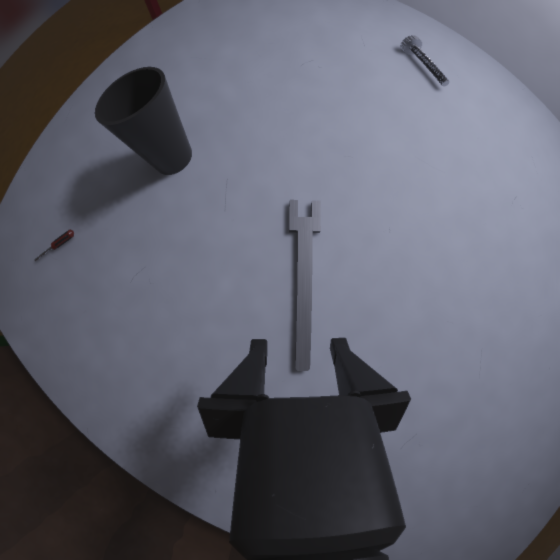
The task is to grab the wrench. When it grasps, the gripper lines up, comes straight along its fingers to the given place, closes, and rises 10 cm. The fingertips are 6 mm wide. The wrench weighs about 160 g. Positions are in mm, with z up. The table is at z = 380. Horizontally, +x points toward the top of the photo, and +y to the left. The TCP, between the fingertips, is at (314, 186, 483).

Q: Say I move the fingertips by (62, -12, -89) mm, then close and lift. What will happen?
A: The fingers miss it, and close on air.
